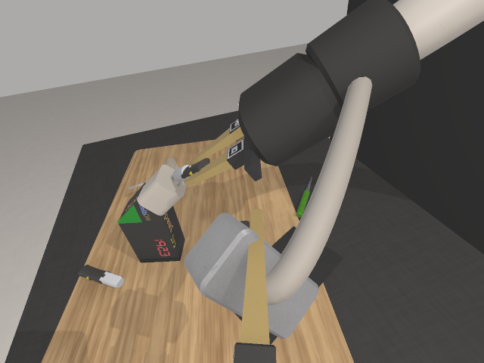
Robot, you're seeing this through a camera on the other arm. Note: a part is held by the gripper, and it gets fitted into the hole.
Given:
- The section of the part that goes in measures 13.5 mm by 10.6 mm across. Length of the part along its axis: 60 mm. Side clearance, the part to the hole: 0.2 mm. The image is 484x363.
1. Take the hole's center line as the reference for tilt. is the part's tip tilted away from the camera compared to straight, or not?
yes

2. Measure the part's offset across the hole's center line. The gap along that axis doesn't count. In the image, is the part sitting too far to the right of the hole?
No

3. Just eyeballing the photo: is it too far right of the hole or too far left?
It's too far left.

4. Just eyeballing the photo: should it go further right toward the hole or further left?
It should go further right.
